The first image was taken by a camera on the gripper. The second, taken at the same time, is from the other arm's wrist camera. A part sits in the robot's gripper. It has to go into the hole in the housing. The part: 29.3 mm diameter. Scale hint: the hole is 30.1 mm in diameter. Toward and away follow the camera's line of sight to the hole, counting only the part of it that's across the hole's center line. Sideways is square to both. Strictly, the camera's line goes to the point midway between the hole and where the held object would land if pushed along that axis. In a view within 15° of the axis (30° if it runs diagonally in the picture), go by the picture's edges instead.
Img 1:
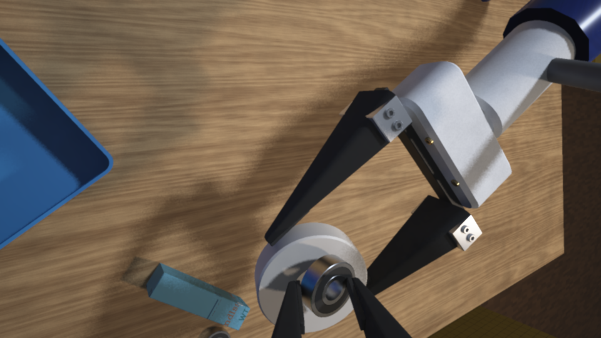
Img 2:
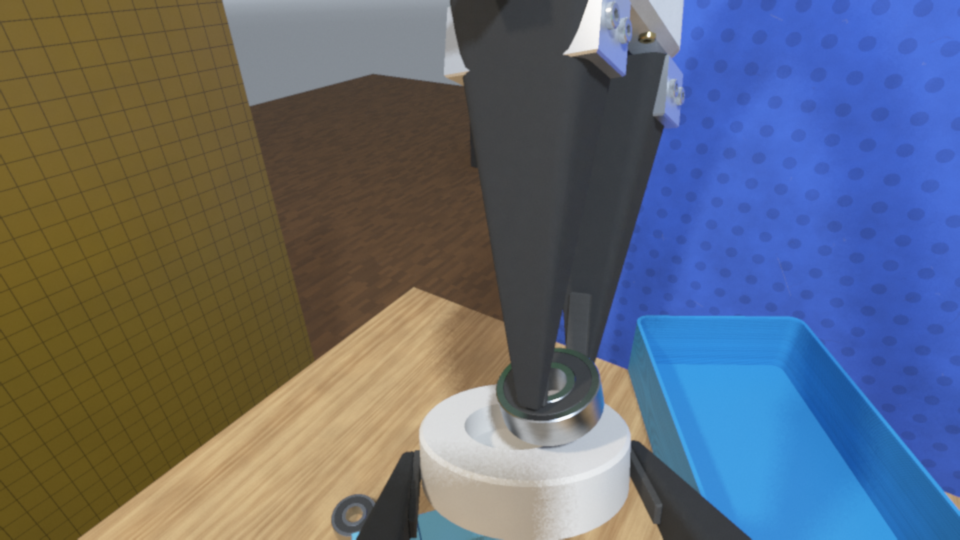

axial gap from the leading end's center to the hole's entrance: 9.2 mm
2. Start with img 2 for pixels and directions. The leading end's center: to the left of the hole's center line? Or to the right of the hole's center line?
right
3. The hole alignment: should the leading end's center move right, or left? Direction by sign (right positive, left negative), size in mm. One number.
-11.2
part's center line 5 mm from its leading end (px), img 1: (329, 286)
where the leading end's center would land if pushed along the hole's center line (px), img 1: (317, 270)
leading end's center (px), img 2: (552, 404)
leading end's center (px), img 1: (322, 280)
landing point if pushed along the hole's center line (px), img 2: (552, 434)
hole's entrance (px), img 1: (318, 289)
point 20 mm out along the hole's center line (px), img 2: (513, 361)
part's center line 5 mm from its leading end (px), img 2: (549, 391)
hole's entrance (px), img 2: (514, 424)
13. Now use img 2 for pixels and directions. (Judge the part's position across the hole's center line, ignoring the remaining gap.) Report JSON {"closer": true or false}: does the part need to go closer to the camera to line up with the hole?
{"closer": false}
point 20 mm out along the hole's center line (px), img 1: (329, 315)
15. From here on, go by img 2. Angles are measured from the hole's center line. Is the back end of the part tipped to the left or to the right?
left
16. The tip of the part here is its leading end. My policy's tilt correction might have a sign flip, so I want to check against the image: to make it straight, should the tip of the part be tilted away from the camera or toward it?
The tip should be tilted toward the camera.
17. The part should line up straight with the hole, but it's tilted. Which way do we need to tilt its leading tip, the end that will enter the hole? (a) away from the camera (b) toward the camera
b
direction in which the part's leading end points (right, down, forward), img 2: [0.24, 0.84, 0.48]
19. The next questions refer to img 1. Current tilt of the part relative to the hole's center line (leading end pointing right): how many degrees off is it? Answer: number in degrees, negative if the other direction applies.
-22
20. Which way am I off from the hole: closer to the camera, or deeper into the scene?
Closer to the camera.
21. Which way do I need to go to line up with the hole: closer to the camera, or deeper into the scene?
Deeper into the scene.
